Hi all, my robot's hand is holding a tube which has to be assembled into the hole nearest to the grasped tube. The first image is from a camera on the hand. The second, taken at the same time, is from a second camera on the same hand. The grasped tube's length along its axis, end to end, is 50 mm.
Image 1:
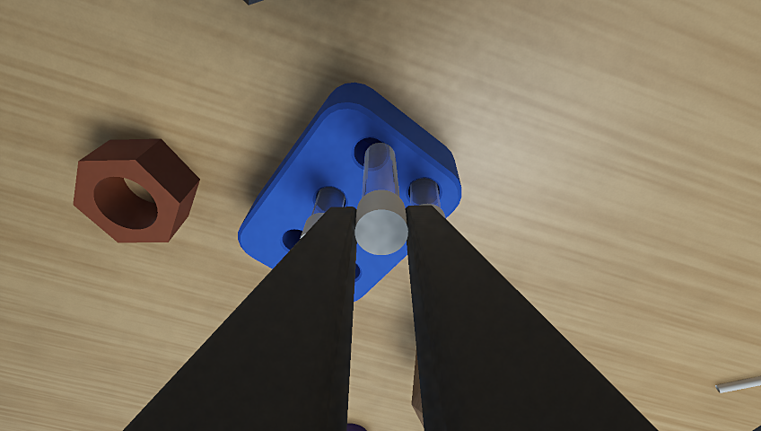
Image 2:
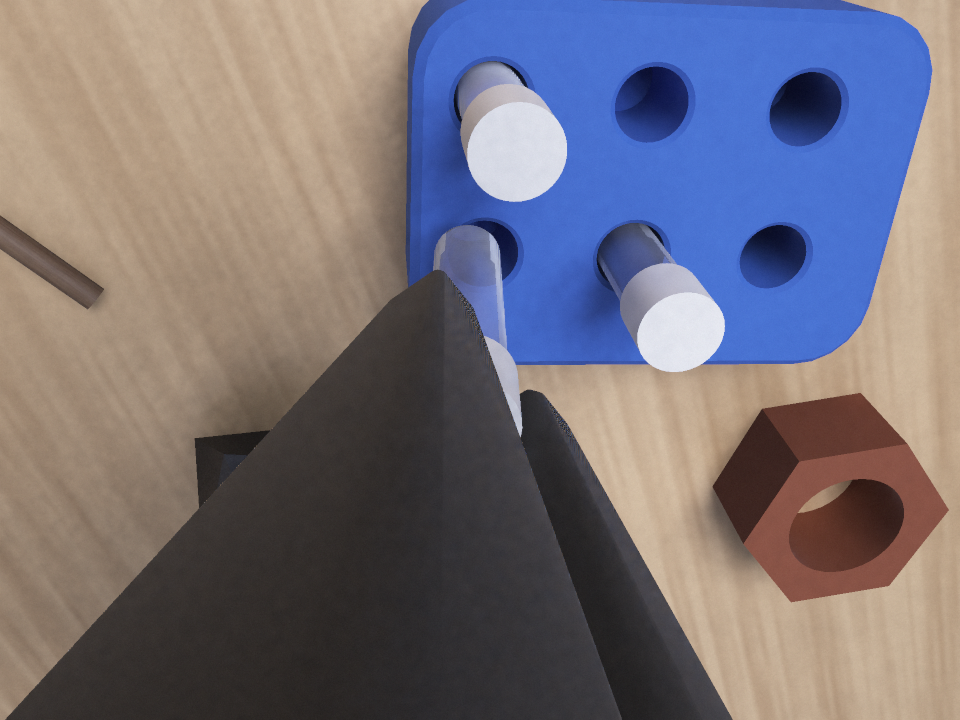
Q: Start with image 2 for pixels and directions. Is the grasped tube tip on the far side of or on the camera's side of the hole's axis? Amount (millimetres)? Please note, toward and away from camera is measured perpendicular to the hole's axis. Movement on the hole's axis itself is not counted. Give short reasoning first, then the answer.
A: Image 2: tip at [467, 253], hole at [483, 256]
Image 1: tip at [379, 156], hole at [370, 154]
Let g be the gap along the axis, d the offset away from image 2's camera, and s the offset to the right in image 2
s ≈ -2.5 mm
In image 2 it looks -1.0 mm out along the axis: 0.39 g + 0.92 d + 0.02 s = -1.0
In image 1 it looks 0.3 mm out along the axis: 0.43 g - 0.21 d + 0.88 s = 0.3
Solving: g = 4.4 mm, d = -2.9 mm
So: Camera's side, 2.9 mm
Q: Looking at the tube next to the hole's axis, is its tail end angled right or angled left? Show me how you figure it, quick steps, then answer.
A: Tip at [467, 253]
10 mm back along its center line: [467, 279]
If it were straight, that would be at [473, 279]
The difference has a component of 6.0 px left
At about 6.75 px/mm, that's 6.0 / 6.75 = 0.9 mm
Its tail end leans asin(0.9 / 10) = 5° that way, so its tip points right
So: Left
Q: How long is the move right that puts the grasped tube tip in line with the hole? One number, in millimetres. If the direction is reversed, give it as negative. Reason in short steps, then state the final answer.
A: Tip at [467, 253], hole at [483, 256]
Gap along the axis ≈ 4.3 mm
Pushed straight in, it lands at [465, 243]
Its miss has a component of 15.2 px left
Scale that way ≈ 6.14 px/mm
Offset = 15.2 / 6.14 = 2.5 mm
So: +2.5
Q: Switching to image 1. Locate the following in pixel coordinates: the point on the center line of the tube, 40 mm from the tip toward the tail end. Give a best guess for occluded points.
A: [381, 213]
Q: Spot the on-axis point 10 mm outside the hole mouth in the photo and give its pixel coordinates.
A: [368, 167]
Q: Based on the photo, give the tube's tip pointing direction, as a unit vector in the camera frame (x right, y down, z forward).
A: [-0.01, -0.48, 0.87]
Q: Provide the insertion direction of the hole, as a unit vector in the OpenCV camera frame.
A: [0.04, -0.55, 0.83]
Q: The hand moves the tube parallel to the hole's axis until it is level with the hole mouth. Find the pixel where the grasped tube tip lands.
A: [380, 151]
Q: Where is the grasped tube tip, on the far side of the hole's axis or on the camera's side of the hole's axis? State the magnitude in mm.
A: Camera's side, 1.6 mm
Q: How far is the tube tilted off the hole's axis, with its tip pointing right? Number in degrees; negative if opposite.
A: -2
